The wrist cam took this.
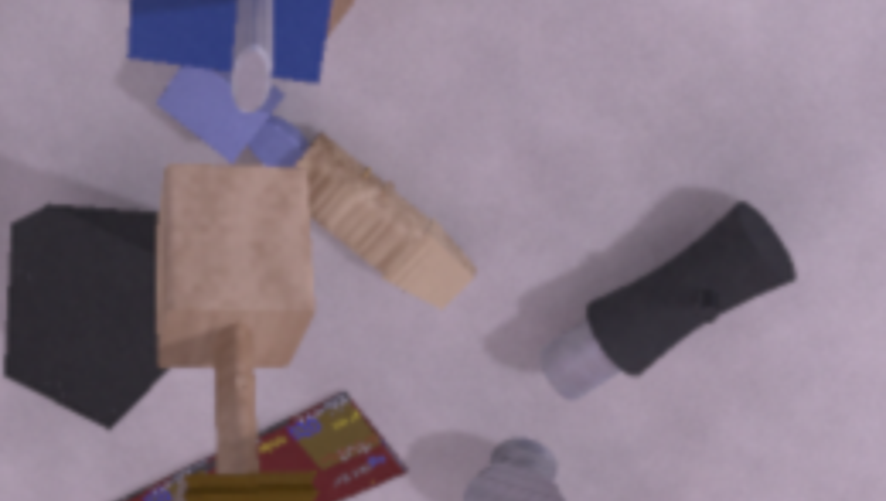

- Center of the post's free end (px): (251, 81)
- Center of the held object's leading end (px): (228, 203)
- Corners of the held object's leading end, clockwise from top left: (164, 161), (308, 166), (282, 239), (155, 237)
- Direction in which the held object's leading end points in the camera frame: [-0.08, -0.94, 0.33]
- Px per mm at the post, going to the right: 6.8
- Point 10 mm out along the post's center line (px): (250, 112)
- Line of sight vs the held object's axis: 65°
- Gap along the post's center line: 35 mm
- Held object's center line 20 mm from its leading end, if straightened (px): (221, 296)
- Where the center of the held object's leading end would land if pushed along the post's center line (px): (236, 82)
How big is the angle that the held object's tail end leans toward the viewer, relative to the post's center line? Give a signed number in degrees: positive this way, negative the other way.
-35
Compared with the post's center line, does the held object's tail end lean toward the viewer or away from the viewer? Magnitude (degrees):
Away, 35°
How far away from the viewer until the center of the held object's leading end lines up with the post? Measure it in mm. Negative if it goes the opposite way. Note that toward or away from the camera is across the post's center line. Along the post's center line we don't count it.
0
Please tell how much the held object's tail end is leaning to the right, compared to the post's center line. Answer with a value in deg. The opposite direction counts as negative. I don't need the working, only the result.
+5
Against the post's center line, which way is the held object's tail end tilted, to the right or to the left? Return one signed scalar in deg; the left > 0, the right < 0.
-5
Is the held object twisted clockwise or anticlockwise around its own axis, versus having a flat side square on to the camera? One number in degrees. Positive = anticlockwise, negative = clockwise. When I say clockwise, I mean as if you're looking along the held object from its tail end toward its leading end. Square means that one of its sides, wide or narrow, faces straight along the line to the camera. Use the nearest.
-7
